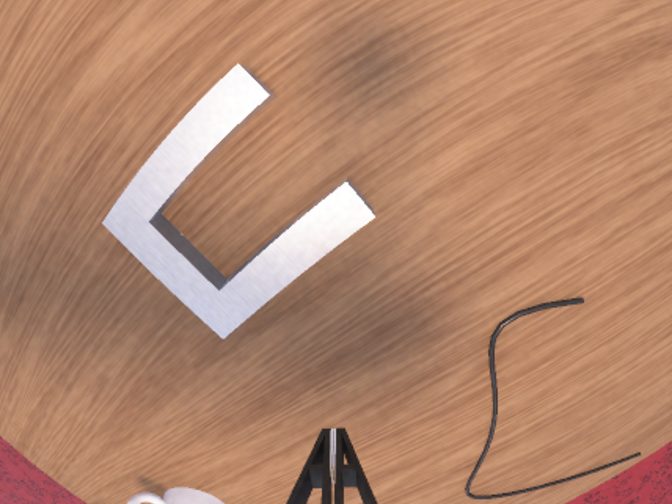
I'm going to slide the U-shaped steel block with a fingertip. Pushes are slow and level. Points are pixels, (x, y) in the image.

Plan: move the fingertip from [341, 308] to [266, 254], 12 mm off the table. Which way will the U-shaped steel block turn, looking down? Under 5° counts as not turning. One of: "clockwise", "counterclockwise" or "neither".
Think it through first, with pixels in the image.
In the image, it goes mostly left.
The center of mass is at [217, 221].
The push's line passes through the center of mass.
Pushing left, through the center of mass, slides it with almost no turn.
Answer: neither
